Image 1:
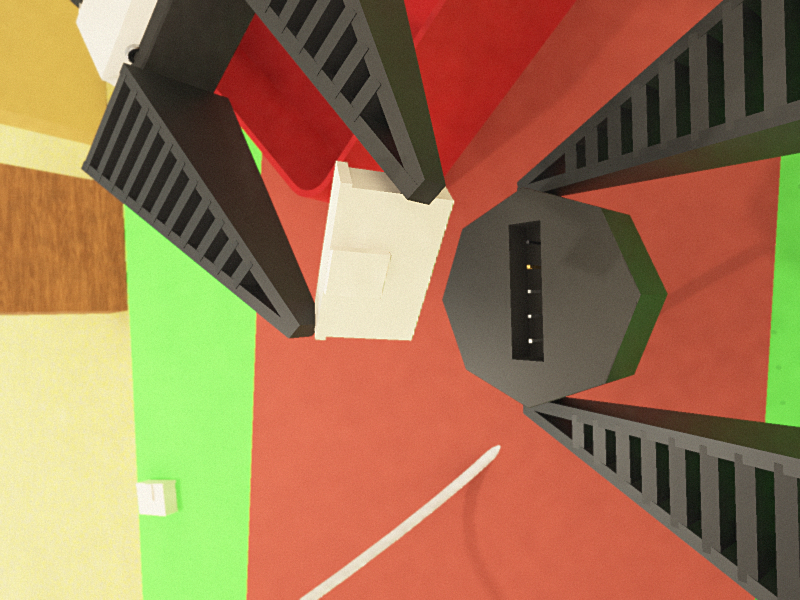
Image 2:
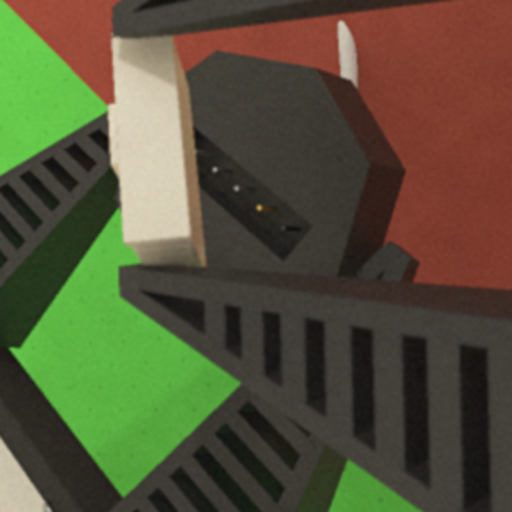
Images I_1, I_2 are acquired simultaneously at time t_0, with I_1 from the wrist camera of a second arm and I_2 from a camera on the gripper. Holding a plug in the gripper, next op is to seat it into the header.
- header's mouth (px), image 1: (525, 291)
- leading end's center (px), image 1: (426, 265)
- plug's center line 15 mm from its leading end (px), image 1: (353, 258)
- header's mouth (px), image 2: (232, 187)
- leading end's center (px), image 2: (171, 180)
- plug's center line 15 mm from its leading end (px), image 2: (154, 143)
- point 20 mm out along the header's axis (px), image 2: (175, 180)
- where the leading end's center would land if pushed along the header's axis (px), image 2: (264, 192)
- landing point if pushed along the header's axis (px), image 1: (513, 269)
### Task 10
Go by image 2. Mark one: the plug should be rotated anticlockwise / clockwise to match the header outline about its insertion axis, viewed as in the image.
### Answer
anticlockwise
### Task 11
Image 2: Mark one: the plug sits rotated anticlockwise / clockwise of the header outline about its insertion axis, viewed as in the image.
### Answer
clockwise
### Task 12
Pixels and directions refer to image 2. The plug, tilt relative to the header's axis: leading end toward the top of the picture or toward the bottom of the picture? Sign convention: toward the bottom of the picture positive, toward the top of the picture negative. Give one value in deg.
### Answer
+21
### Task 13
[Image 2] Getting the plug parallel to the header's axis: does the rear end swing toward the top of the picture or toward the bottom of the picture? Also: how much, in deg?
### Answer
21° down
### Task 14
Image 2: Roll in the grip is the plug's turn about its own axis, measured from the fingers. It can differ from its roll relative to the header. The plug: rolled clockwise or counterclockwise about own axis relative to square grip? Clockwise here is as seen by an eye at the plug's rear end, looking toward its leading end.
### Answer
counterclockwise
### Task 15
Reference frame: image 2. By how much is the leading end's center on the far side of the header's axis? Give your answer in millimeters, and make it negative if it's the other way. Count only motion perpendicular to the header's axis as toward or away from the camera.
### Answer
-6
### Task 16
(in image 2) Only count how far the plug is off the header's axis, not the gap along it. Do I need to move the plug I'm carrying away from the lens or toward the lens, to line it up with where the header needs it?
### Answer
I need to move it away from the lens.
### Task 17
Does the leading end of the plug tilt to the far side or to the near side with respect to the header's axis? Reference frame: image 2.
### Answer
far side
